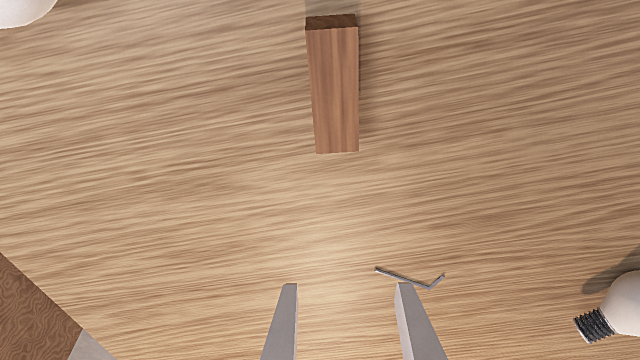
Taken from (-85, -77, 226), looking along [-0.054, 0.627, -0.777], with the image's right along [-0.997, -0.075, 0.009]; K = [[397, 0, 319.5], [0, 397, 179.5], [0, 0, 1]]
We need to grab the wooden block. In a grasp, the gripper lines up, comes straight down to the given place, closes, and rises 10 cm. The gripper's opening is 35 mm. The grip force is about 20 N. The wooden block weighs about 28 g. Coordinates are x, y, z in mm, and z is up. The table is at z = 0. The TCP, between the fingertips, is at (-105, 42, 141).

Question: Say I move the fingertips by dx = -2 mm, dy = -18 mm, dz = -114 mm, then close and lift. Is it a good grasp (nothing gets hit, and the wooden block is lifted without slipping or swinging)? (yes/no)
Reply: no

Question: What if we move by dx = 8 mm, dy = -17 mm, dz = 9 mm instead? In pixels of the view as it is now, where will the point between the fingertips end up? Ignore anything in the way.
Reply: (328, 283)

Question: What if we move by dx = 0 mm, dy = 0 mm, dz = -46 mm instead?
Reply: (340, 203)
